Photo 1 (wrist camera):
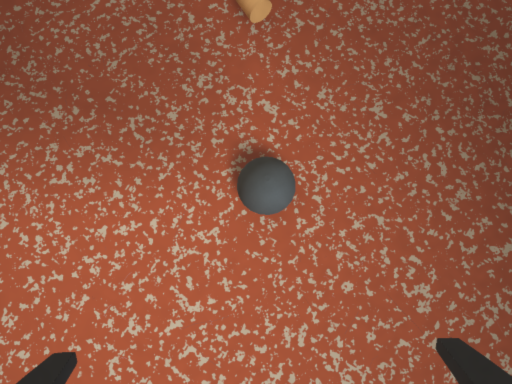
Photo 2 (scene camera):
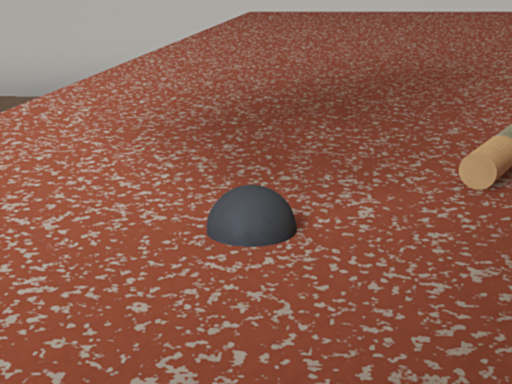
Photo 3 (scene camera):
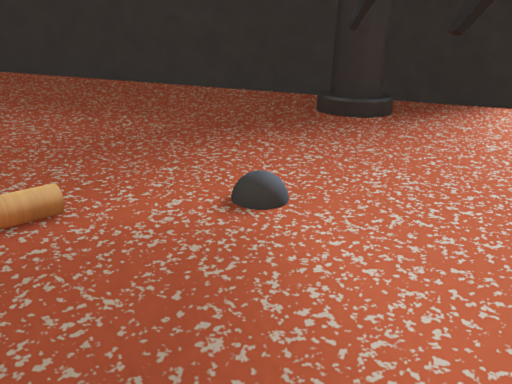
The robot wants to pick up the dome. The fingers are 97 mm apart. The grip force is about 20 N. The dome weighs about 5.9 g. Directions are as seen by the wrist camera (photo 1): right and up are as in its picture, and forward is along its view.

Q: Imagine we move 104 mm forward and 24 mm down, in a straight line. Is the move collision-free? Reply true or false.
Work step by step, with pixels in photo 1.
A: Path of the gripper's tip: [257, 350] to [256, 310]
Height above the table: 94 mm to -13 mm
After 93 mm, a finger hits the table at [163, 319].
Answer: false

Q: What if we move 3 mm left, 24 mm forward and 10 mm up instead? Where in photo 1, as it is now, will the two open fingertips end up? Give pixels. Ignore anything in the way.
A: [102, 294] and [389, 283]

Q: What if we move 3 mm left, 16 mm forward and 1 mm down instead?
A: [92, 337] and [401, 326]
